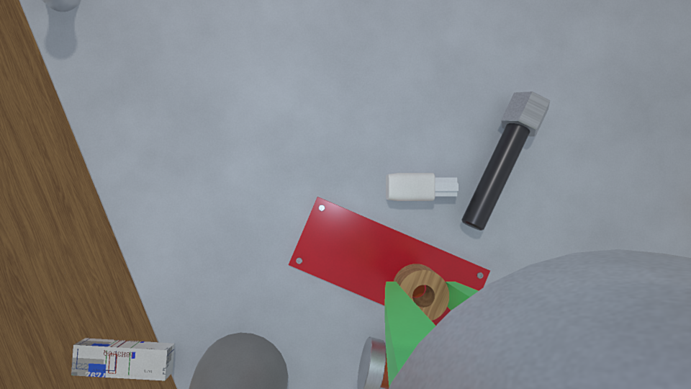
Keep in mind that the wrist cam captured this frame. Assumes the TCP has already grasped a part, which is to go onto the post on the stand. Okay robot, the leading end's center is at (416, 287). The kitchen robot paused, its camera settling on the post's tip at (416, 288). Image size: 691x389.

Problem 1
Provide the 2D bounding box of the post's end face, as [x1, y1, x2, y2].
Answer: [407, 279, 424, 297]

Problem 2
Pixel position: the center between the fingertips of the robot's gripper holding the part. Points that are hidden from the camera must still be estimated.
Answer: (420, 292)

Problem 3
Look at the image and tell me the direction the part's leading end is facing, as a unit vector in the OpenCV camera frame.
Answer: [-0.02, 0.01, 1.00]

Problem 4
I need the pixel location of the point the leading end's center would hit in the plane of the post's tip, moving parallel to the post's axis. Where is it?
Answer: (415, 287)

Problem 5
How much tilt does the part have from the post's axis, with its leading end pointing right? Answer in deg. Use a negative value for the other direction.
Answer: 0

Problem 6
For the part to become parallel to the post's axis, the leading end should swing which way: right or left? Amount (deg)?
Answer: 0°

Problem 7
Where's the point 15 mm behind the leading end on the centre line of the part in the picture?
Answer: (422, 295)

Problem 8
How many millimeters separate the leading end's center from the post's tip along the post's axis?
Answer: 0.1 mm
